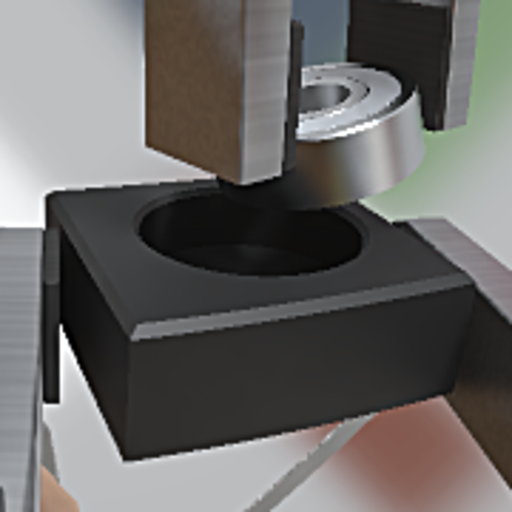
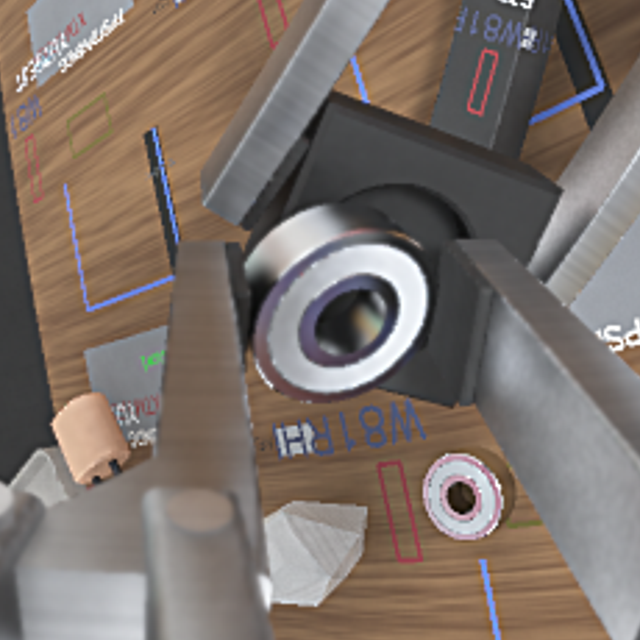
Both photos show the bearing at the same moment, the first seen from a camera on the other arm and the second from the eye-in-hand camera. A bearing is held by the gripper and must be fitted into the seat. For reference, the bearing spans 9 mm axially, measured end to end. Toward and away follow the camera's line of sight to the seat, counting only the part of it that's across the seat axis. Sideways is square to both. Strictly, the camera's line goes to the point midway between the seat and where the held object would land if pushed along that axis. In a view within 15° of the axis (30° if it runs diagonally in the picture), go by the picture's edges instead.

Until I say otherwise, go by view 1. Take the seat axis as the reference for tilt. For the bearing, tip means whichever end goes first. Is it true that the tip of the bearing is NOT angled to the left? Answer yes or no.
yes
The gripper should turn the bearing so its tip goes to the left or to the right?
So the tip goes to the left.
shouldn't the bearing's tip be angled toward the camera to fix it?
yes
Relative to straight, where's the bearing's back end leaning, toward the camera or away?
It's leaning toward the camera.
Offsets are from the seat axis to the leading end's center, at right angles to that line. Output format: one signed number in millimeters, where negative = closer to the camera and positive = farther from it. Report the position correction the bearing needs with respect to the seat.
-7.7
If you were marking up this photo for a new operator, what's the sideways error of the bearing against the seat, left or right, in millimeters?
Right, 8.2 mm
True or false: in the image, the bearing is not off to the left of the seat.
True
